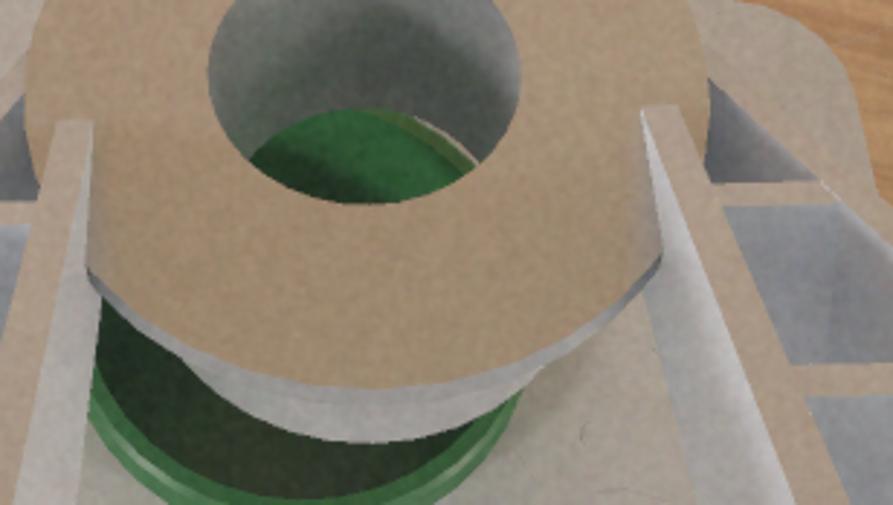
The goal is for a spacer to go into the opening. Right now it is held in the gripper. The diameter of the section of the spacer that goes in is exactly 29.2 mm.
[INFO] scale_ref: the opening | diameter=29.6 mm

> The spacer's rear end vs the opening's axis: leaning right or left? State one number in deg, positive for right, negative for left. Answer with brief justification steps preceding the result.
Leading end at (362, 226)
10 mm back along its center line: (363, 141)
If it were straight, that would be at (373, 144)
The difference has a component of 10.2 px left
At about 16.49 px/mm, that's 10.2 / 16.49 = 0.6 mm
Its rear end leans asin(0.6 / 10) = 3° that way, so its leading end points right
So: -3
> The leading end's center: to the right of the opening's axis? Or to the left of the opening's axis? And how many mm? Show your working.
Leading end at (362, 226), opening at (299, 285)
Gap along the axis ≈ 9.1 mm
Pushed straight in, it lands at (354, 292)
Its miss has a component of 55.5 px right
Scale that way ≈ 14.66 px/mm
Offset = 55.5 / 14.66 = 3.8 mm
So: Right, 3.8 mm
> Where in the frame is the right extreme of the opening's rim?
(515, 311)
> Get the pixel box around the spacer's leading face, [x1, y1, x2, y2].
[139, 42, 590, 441]
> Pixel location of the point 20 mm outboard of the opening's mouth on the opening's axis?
(312, 129)
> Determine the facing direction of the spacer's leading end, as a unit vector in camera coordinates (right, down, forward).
[0.03, 0.68, 0.73]
